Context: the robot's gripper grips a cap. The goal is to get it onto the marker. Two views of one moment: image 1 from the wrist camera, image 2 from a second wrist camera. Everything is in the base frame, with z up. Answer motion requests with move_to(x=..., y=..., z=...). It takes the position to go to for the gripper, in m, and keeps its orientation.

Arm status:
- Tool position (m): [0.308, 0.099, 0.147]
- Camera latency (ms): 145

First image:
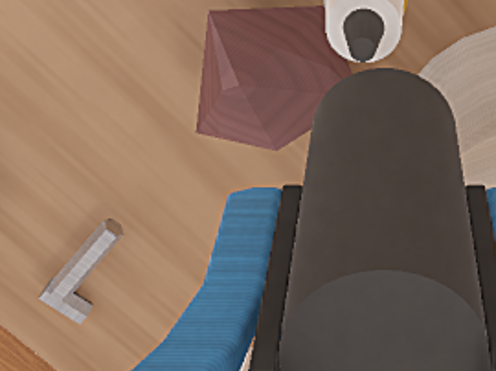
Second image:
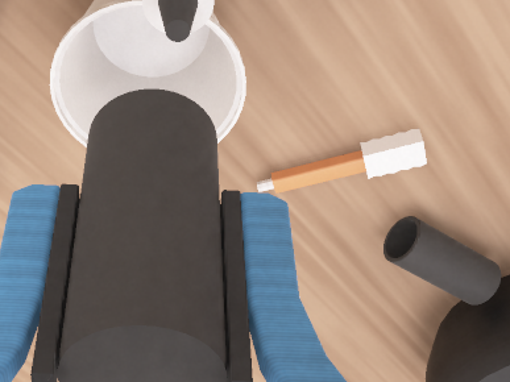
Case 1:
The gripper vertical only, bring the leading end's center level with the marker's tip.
move_to(x=0.308, y=0.099, z=0.118)

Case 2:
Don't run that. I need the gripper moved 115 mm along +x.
move_to(x=0.423, y=0.099, z=0.147)
